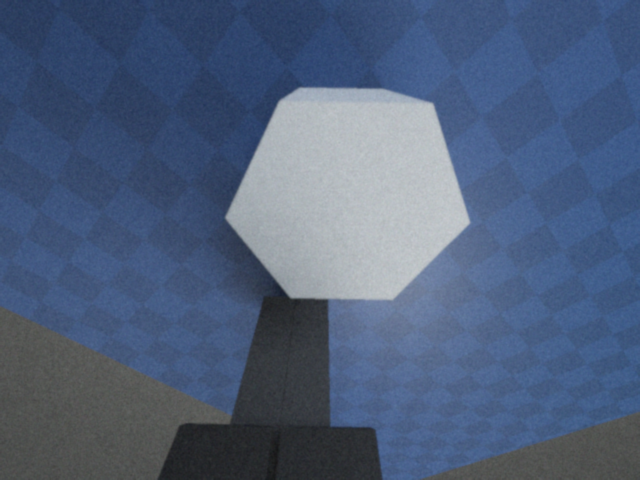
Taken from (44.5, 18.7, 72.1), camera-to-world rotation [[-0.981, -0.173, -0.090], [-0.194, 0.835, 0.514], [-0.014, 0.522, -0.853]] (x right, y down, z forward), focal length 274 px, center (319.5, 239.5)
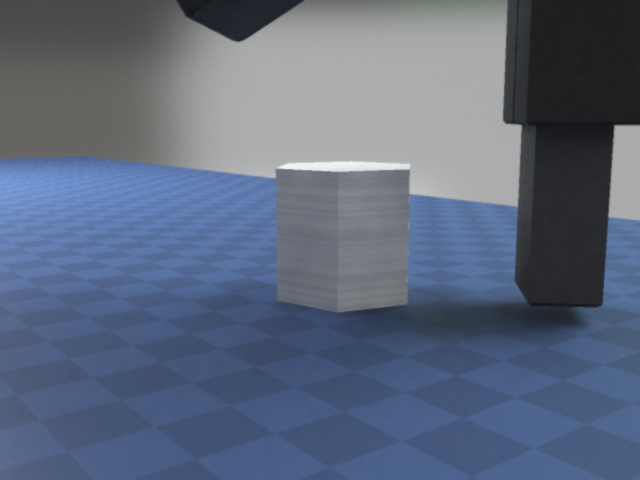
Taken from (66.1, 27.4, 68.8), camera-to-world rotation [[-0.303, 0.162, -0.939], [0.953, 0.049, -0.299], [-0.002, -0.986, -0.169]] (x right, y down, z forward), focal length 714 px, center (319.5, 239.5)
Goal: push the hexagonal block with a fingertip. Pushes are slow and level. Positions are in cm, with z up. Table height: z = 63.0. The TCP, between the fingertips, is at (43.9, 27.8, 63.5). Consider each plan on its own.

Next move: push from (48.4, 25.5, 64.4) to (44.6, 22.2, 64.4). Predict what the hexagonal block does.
It slides along with almost no turn.

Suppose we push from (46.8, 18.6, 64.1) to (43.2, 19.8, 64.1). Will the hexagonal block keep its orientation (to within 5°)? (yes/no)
no

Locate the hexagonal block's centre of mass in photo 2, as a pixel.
(345, 230)

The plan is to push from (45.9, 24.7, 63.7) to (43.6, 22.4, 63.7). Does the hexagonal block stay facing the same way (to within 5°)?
No

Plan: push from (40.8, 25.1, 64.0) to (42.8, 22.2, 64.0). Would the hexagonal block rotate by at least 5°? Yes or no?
No

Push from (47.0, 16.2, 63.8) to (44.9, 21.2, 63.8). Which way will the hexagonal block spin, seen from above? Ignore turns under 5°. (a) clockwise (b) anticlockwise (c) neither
b

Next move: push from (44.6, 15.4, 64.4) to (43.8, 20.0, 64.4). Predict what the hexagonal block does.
It slides along with almost no turn.

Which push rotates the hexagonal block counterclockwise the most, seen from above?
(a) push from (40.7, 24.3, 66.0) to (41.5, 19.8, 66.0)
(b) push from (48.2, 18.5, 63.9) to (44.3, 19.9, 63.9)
(a)

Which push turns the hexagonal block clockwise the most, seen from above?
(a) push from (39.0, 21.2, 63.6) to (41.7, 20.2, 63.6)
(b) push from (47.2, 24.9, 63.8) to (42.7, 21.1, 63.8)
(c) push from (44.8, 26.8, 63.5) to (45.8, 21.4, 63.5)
(c)
